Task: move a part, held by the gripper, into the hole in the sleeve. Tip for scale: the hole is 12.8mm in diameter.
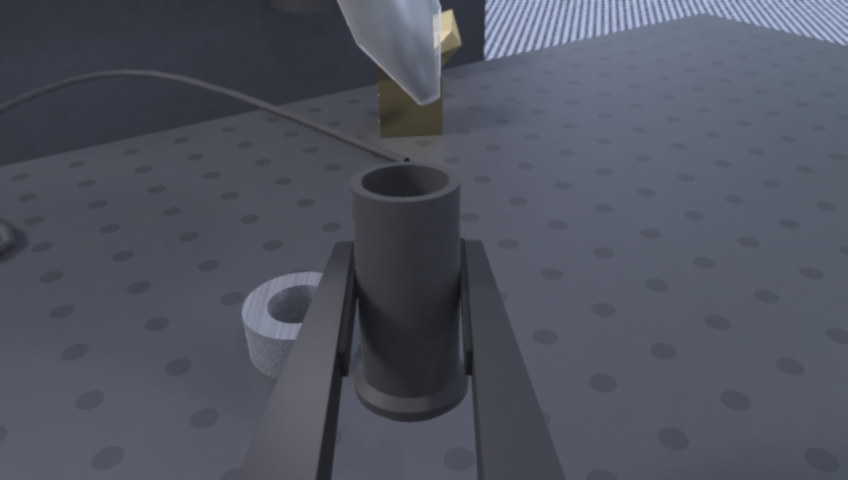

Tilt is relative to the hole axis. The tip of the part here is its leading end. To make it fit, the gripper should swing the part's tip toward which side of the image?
Left

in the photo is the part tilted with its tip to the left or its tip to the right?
right

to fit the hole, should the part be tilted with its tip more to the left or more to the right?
left

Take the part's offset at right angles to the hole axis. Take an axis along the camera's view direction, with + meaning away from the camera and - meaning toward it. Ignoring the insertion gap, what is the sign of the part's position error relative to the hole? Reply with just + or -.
+

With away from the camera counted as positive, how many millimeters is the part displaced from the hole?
2.6 mm

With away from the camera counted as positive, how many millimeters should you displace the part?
-2.6 mm

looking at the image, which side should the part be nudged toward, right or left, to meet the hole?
left

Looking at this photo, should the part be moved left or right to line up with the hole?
It should be moved left.

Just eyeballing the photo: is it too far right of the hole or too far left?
It's too far right.
